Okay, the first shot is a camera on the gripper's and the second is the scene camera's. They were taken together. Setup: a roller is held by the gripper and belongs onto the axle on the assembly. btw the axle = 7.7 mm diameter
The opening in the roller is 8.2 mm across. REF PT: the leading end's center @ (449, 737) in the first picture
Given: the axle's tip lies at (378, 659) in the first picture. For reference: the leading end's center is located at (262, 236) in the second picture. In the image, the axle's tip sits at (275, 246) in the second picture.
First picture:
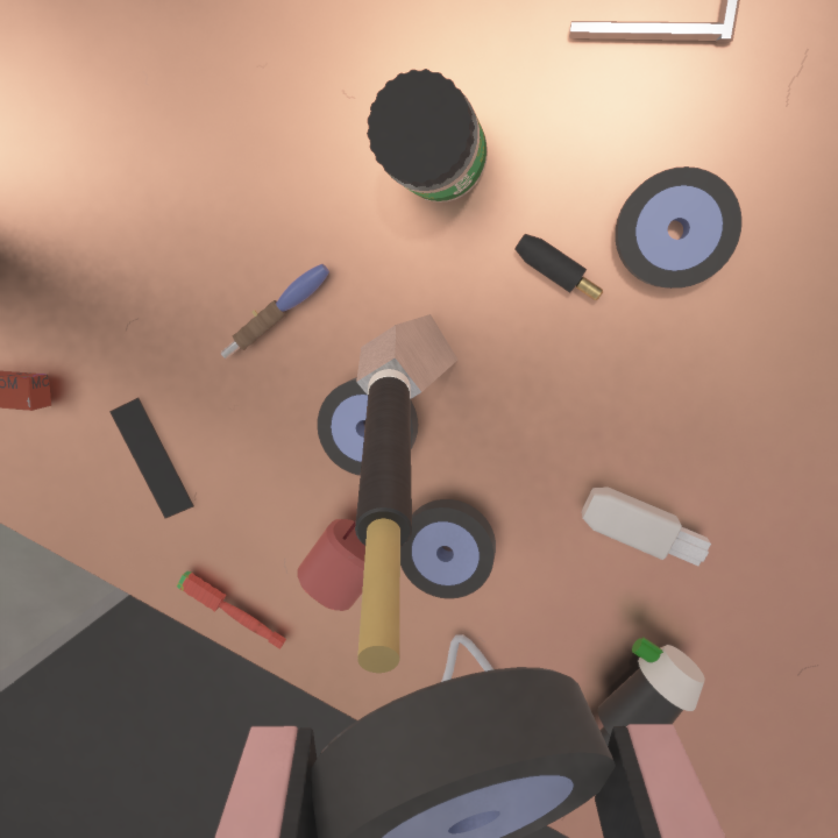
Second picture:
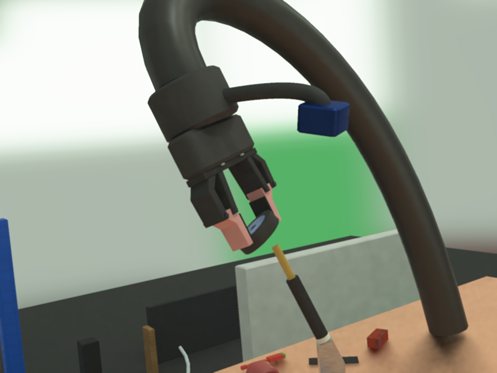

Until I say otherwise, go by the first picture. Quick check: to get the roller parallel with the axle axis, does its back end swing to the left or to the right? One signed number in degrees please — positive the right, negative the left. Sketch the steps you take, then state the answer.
Leading end at (449, 737)
10 mm back along its center line: (468, 804)
If it were straight, that would be at (453, 800)
The difference has a component of 16.4 px to the right
At about 6.63 px/mm, that's 16.4 / 6.63 = 2.5 mm
Its back end leans asin(2.5 / 10) = 14° that way, so its leading end points to the left
Answer: -14
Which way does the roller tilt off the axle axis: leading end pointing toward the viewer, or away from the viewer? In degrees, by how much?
12 deg toward
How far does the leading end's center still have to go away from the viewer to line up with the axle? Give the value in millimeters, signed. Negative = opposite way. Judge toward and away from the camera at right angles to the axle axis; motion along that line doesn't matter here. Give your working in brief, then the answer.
The first picture: leading end at (449, 737), axle at (378, 659)
The second picture: leading end at (262, 236), axle at (275, 246)
Let g be the gap along the axis, d the offset away from the first picture's camera, and s the offset to the right in the first picture
s ≈ 12.0 mm
In the first picture it looks 11.6 mm out along the axis: 0.79 g + 0.61 d - 0.04 s = 11.6
In the second picture it looks -6.7 mm across the axis (right is positive): -0.82 d - 0.58 s = -6.7
Solving: g = 15.5 mm, d = -0.3 mm
Answer: +0.3
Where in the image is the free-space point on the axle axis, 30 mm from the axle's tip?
(371, 836)
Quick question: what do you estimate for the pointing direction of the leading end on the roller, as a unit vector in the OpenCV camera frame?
[-0.27, -0.67, 0.69]
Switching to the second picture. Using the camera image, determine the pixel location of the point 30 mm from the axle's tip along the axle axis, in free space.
(260, 218)
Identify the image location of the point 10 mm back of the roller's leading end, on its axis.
(254, 229)
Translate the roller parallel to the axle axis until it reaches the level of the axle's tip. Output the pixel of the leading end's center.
(269, 251)
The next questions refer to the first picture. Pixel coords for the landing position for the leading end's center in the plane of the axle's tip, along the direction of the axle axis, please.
(444, 657)
